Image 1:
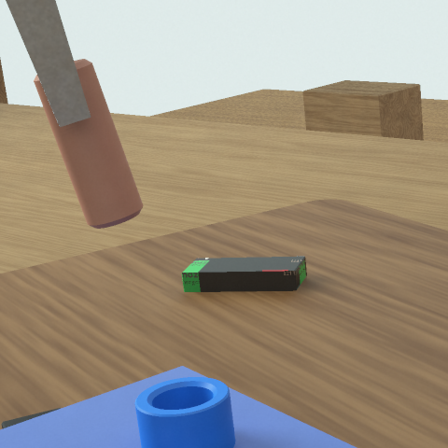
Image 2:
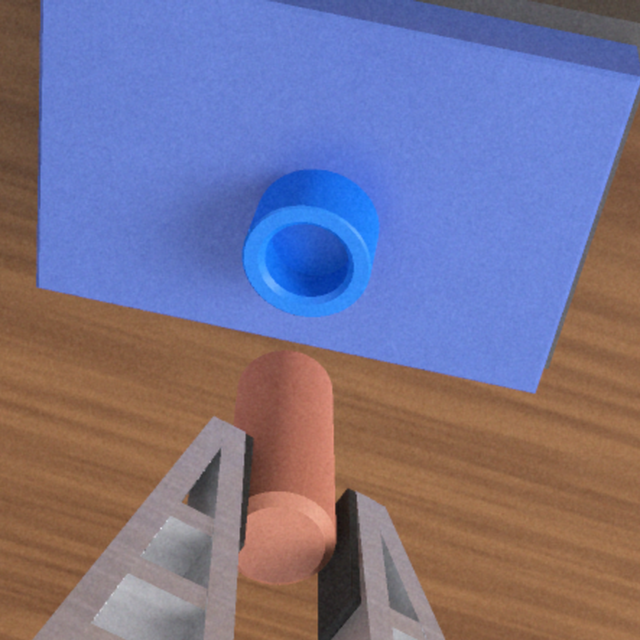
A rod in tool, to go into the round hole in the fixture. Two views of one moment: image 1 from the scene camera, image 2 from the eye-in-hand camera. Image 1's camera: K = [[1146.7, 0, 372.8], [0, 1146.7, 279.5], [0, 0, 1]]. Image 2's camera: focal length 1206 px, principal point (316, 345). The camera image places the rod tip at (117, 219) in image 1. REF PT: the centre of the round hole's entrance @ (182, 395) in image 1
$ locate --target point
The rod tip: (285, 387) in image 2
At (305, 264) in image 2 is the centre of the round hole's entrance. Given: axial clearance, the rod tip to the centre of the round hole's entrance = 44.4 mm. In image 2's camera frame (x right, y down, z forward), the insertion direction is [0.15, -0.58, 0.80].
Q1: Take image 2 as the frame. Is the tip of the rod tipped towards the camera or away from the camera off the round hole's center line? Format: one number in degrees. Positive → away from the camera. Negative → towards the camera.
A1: 10
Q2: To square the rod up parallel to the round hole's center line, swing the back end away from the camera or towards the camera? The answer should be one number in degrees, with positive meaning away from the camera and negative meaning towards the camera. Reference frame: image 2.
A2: 10
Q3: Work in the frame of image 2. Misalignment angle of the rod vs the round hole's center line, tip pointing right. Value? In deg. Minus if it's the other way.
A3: -6
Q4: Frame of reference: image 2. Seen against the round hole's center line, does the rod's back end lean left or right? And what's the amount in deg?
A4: 6° right
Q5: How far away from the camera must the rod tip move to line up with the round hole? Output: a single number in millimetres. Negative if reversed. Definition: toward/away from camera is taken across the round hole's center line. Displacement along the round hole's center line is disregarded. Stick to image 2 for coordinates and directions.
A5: 9
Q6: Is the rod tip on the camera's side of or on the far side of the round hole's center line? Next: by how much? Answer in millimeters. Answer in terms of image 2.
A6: 9 mm to the camera's side
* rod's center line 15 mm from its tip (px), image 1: (93, 155)
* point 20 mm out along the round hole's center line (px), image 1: (171, 315)
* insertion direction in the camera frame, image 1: [0.07, 0.95, 0.31]
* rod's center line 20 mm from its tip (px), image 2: (281, 470)
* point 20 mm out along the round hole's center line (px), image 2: (285, 331)
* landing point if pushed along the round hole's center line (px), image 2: (330, 225)
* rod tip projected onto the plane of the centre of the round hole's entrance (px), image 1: (144, 403)
